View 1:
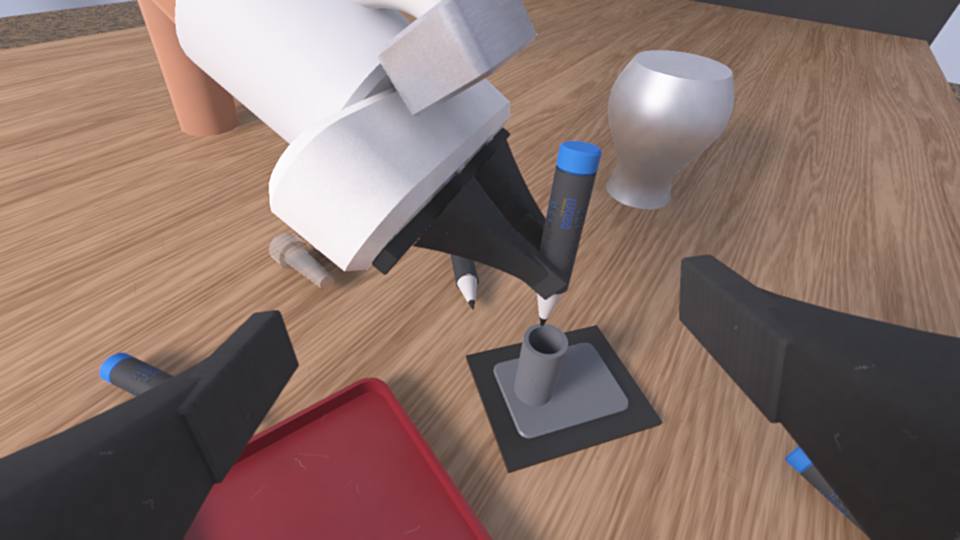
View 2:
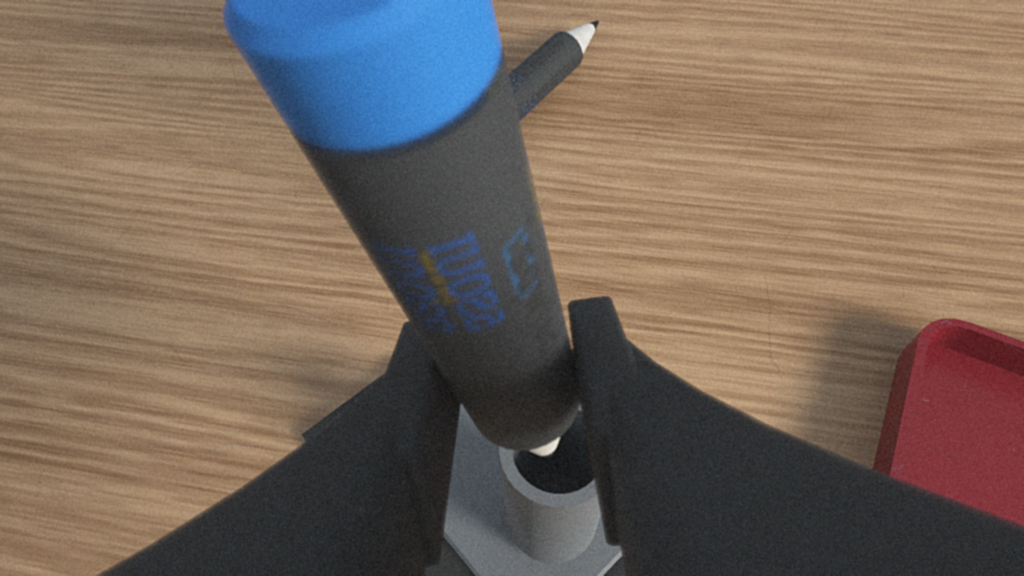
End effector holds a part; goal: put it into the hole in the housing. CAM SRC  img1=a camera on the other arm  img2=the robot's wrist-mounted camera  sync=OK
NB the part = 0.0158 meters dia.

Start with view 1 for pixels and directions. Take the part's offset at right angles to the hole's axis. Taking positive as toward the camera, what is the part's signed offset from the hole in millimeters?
-2.5 mm
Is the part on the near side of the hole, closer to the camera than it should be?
No
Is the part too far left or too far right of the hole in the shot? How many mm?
Left, 3.5 mm
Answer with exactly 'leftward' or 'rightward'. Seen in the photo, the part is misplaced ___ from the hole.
leftward
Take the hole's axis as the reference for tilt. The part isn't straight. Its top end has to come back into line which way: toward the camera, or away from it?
toward
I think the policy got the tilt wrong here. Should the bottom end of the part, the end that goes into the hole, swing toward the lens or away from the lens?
away
